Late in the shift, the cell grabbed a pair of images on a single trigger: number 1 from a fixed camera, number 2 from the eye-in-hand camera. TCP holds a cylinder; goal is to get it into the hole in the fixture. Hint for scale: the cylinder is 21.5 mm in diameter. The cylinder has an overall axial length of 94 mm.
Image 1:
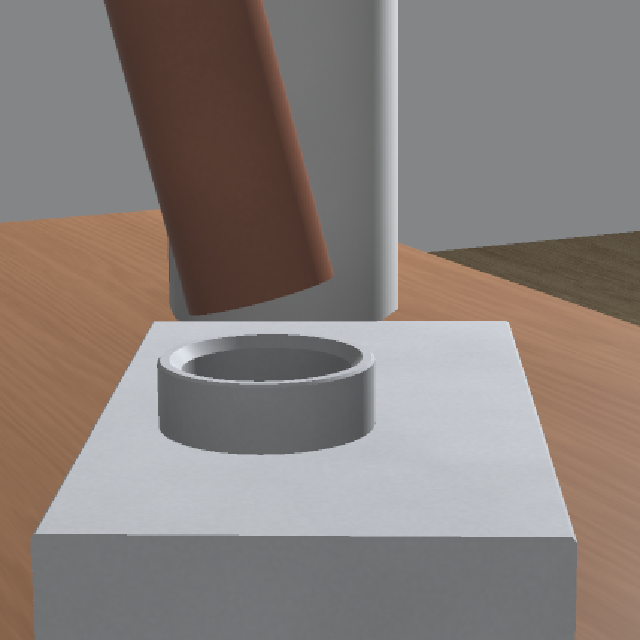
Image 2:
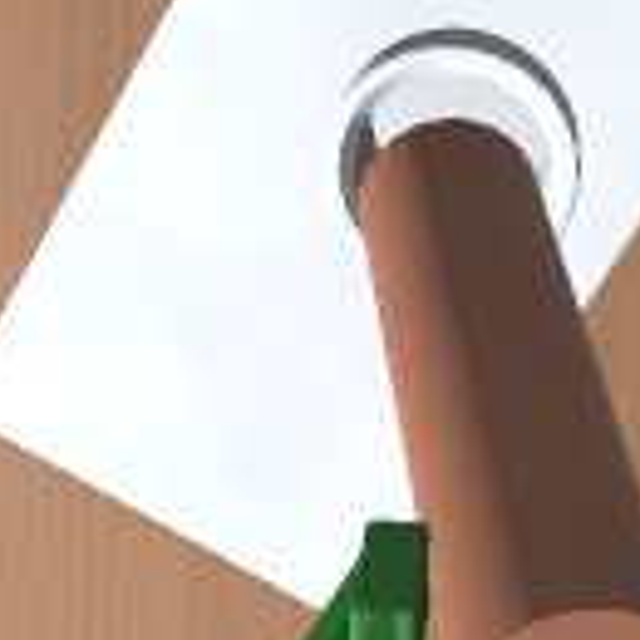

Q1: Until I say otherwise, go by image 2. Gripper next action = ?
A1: Tilt the cylinder's rear end 12° to the left and 9° nearer to the camera, pivoting on its leading end. Then push it straight in.
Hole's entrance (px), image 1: (265, 356)
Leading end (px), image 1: (261, 294)
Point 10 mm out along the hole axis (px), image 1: (264, 288)
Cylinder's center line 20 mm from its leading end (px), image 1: (225, 158)
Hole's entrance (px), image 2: (451, 173)
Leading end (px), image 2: (448, 201)
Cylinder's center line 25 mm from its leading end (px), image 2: (476, 306)
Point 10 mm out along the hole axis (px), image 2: (447, 195)
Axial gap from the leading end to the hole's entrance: 9 mm
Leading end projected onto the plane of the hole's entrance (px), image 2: (452, 180)
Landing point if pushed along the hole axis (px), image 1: (262, 355)
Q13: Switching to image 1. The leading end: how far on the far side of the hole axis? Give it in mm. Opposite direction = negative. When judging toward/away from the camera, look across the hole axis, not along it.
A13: 1
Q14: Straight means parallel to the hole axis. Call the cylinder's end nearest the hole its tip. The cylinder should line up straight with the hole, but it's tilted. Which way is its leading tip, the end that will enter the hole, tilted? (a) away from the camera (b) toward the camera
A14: b
